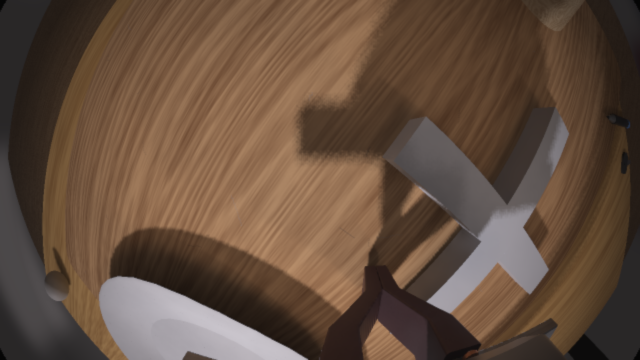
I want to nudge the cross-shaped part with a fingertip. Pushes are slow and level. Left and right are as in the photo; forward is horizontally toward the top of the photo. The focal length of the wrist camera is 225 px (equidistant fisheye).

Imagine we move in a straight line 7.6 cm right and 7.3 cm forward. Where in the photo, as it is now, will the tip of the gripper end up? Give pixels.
[513, 145]

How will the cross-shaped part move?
It slides, and turns clockwise by about 45° (seen from above).

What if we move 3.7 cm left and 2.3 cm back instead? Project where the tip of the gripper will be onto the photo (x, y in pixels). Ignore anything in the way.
[304, 312]
